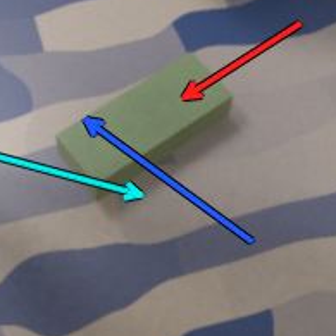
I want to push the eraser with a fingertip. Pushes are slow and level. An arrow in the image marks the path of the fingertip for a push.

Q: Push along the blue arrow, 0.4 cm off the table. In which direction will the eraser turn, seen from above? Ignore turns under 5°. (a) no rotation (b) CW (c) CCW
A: b

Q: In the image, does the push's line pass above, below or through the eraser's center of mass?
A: Below it

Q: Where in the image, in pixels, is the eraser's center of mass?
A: [145, 124]

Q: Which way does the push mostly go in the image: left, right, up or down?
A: left

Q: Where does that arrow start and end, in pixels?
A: From [250, 240] to [86, 120]
